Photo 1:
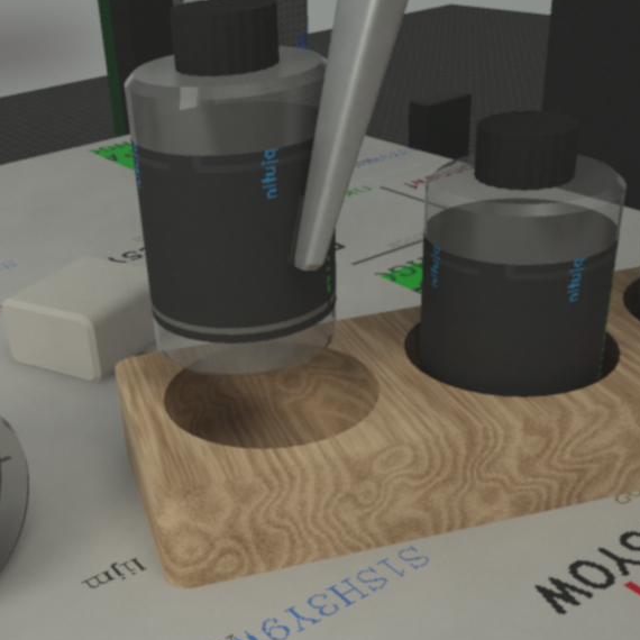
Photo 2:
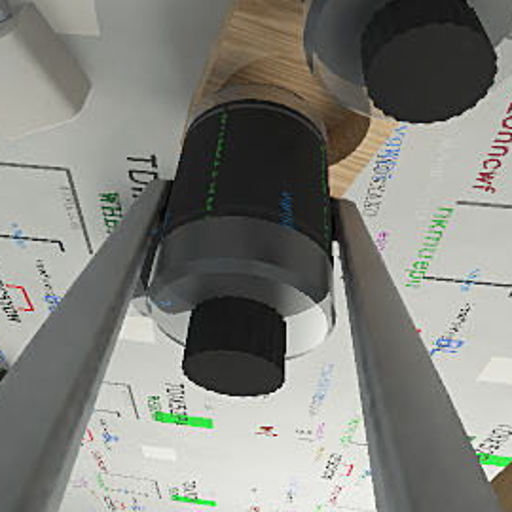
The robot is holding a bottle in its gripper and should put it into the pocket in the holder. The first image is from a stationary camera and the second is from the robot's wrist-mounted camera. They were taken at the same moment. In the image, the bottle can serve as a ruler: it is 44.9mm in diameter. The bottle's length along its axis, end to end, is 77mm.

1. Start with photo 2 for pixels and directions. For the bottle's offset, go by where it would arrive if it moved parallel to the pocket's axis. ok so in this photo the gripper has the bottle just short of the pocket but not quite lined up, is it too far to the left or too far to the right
too far to the left
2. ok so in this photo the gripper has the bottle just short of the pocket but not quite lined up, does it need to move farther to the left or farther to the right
farther to the right
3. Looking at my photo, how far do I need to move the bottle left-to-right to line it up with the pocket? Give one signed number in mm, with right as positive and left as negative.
+11.0 mm
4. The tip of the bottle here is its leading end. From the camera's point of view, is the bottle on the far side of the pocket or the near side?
The near side
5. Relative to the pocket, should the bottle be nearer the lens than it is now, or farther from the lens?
Farther
